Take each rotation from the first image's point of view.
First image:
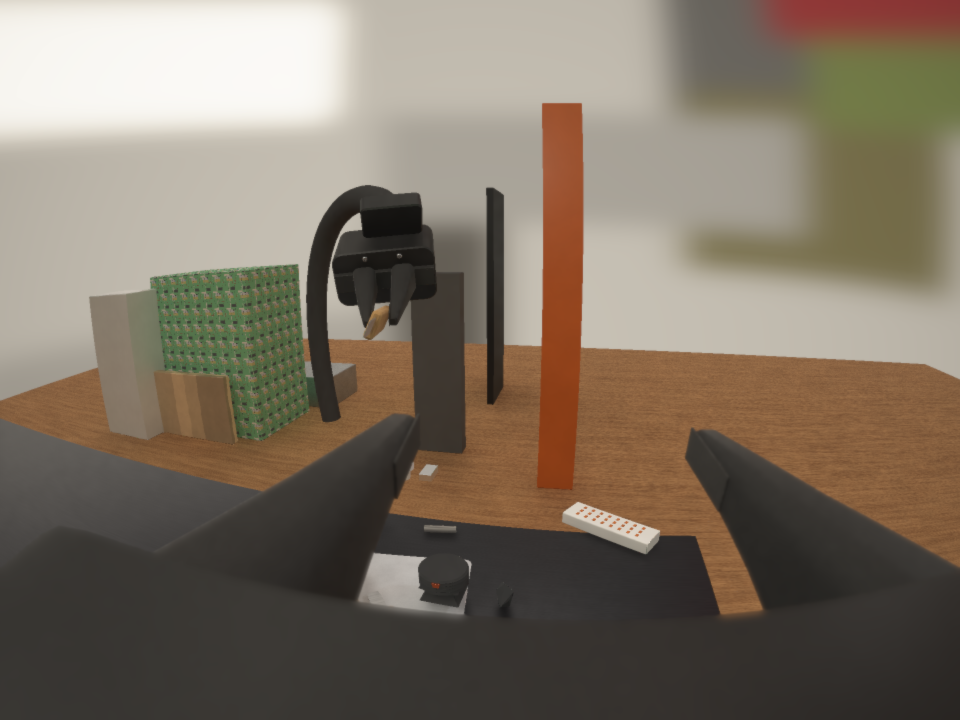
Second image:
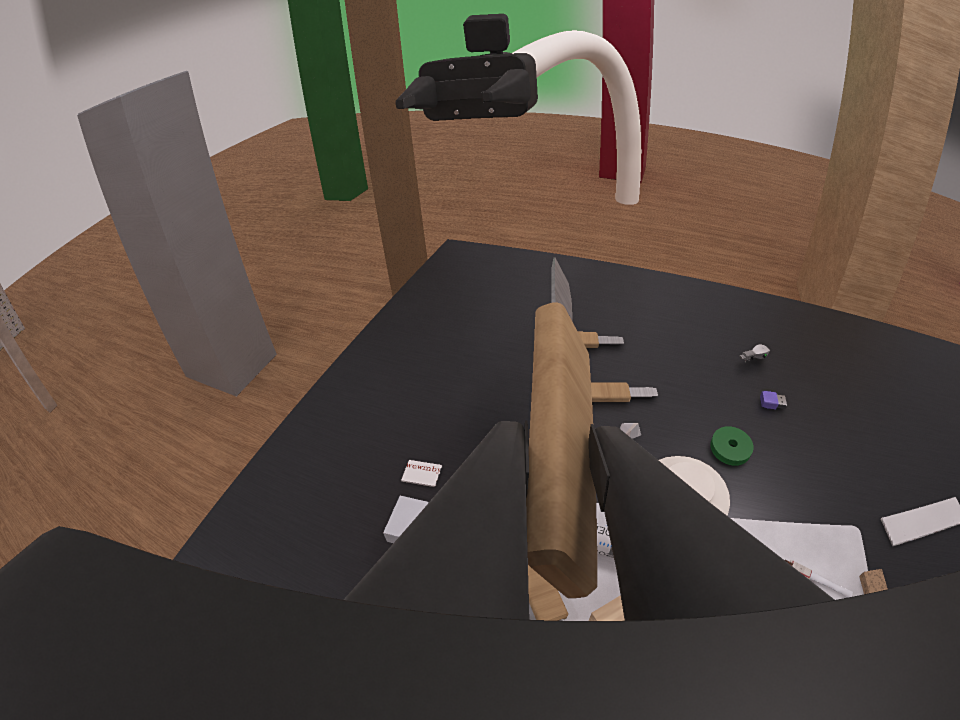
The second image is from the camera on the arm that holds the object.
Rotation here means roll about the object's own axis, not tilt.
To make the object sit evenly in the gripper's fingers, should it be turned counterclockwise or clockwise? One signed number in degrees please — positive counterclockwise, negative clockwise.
29
